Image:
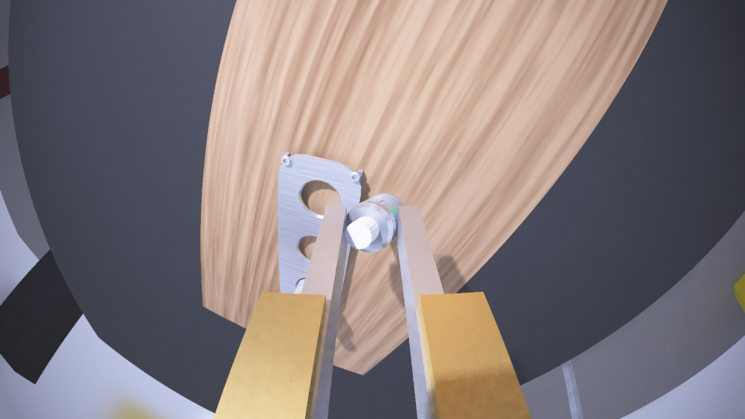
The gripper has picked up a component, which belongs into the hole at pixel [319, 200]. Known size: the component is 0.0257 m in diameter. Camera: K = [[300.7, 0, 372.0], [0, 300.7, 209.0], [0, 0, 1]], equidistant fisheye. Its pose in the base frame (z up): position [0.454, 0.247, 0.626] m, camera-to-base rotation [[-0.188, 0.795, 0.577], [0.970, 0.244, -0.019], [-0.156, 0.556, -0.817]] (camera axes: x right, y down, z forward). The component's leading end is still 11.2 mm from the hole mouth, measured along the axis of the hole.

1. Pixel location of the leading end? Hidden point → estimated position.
(386, 213)

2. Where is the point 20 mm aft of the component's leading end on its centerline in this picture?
(376, 221)

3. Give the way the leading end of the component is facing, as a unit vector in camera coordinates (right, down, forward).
[0.32, -0.19, 0.93]

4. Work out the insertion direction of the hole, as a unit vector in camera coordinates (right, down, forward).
[0.16, -0.56, 0.82]

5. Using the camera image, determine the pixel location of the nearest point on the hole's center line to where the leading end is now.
(314, 209)

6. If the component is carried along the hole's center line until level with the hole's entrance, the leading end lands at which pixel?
(389, 203)

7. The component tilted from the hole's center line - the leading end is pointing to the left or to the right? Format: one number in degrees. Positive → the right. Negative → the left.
17

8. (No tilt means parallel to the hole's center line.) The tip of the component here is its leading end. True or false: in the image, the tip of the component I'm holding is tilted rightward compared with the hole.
True

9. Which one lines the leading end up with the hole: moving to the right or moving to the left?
left

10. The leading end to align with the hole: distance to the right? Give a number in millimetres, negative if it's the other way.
-42.7

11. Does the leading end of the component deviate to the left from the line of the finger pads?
no

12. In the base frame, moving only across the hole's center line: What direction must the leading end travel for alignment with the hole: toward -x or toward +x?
+x

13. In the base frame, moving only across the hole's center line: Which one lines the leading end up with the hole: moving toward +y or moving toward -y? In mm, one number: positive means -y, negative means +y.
44.8

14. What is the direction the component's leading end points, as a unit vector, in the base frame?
[0.32, 0.24, -0.92]

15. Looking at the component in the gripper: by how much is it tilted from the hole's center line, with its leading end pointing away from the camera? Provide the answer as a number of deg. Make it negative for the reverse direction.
17

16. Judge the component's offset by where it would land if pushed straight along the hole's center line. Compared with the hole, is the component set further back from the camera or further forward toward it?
Further forward

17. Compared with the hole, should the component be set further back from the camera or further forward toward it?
Further back

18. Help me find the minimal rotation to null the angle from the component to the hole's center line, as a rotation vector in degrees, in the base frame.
[-14, 19, 0]
